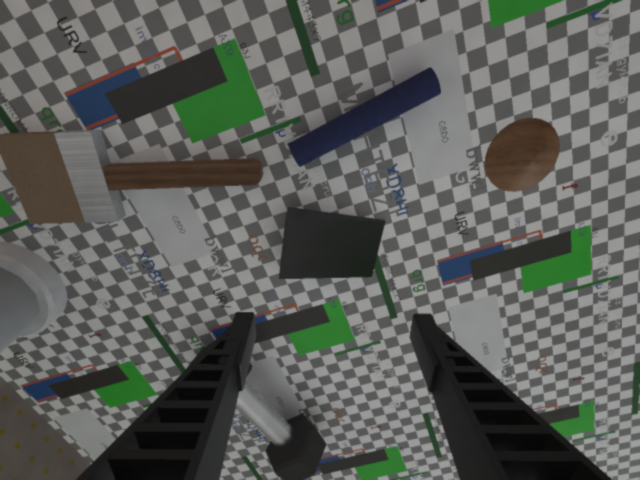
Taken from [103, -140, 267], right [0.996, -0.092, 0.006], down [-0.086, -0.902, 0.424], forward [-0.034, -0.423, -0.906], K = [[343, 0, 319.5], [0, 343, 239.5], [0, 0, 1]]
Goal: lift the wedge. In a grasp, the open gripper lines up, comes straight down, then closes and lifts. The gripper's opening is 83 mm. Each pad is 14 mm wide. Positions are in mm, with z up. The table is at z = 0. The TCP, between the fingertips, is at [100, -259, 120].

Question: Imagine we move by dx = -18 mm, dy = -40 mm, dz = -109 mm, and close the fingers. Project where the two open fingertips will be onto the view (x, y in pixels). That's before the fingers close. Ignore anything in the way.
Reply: [264, 281] and [359, 282]

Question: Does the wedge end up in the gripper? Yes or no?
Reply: No

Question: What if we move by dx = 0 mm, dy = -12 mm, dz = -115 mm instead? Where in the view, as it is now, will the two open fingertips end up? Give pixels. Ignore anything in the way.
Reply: [280, 248] and [377, 249]

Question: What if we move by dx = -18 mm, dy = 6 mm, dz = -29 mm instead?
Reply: [232, 288] and [369, 289]
